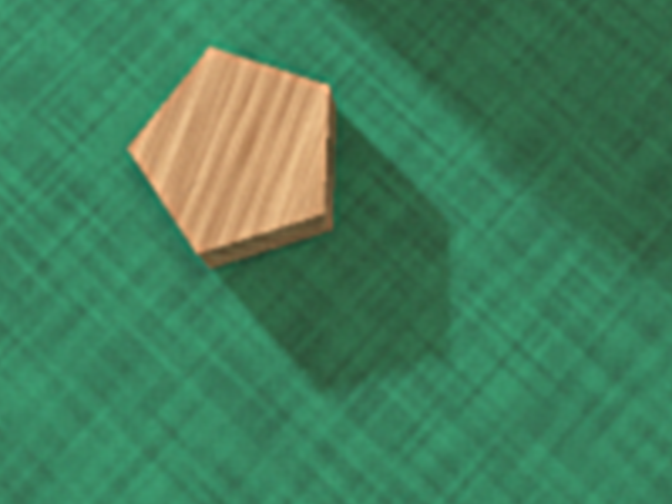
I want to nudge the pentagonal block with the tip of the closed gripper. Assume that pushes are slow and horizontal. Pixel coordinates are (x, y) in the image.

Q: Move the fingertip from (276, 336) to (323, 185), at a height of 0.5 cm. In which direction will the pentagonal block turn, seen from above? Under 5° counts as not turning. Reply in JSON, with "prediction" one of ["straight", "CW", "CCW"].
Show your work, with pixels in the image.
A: In the image, it goes mostly up.
The center of mass is at (243, 158). Projected to the push's height, it's at (245, 162).
The push's line passes right of the center of mass.
Pushing up, right of the center of mass, turns it counterclockwise.
Answer: {"prediction": "CCW"}
